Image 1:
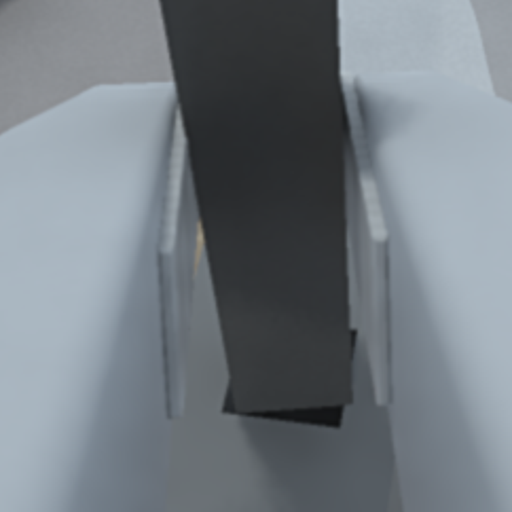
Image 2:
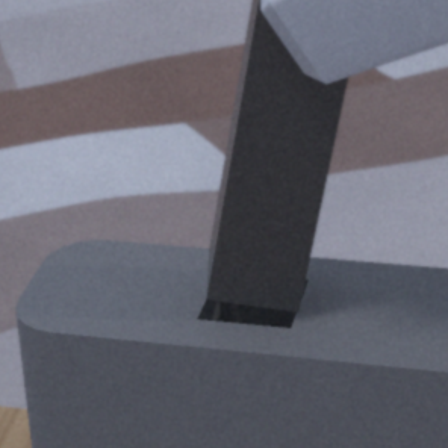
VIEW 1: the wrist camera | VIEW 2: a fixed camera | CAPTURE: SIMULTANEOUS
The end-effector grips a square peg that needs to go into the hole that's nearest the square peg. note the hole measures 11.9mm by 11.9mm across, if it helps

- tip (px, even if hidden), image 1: [292, 356]
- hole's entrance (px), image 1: [291, 370]
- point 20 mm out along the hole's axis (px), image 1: [290, 247]
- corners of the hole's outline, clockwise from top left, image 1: [244, 314], [358, 329], [340, 428], [221, 412]
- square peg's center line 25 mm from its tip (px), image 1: [280, 241]
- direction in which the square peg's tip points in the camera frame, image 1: [-0.01, 0.57, 0.82]
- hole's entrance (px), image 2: [253, 299]
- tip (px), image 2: [252, 283]
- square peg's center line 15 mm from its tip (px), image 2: [271, 181]
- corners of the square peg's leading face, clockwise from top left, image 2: [212, 254], [292, 266], [294, 312], [209, 300]
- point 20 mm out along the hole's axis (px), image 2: [248, 158]
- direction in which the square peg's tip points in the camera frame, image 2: [-0.12, 0.85, 0.51]
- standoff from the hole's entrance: 2.3 mm
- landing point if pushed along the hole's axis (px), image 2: [252, 298]
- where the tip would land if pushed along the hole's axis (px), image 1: [292, 369]
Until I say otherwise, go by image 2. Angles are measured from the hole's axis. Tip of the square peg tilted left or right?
Left
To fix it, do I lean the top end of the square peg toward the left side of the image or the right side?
Left side
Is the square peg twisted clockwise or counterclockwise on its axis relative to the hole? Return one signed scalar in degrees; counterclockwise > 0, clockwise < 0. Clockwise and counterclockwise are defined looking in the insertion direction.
12
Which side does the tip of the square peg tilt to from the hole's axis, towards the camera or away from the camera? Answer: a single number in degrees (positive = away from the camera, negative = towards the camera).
3
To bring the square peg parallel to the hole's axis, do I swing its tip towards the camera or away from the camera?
towards
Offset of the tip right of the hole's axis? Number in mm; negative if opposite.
-0.1
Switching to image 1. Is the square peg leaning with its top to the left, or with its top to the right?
Top to the left
